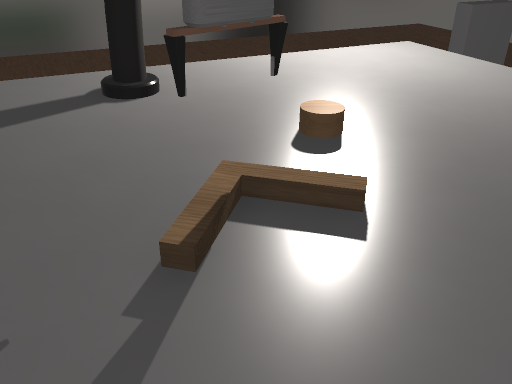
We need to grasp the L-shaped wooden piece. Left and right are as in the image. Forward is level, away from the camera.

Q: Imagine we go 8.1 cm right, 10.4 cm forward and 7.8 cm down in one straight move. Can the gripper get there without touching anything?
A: No.
